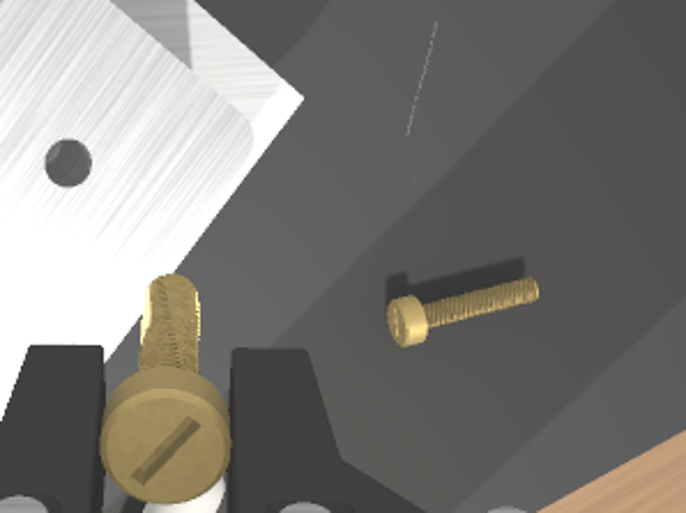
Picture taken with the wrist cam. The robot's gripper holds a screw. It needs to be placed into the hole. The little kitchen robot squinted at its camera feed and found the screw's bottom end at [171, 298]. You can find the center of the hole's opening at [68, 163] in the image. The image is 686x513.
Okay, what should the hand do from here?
Tilt the screw's rear end 16° to the right and 8° toward the top of the picture, pivoting on its leading end. Move the screw 1.9 mm to the left and 8.3 mm toward the top of the picture. Then guide it straight in.
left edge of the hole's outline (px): [44, 164]
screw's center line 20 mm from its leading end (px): [168, 375]
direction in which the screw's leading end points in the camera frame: [0.03, -0.48, 0.88]
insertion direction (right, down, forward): [-0.26, -0.34, 0.91]

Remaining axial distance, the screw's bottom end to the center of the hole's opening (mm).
Hard to tell when looking along the axis: roughly 40 to 60 mm. A side view would help.
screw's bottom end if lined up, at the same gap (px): [154, 222]
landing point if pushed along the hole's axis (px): [83, 223]
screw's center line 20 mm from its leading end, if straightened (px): [228, 345]
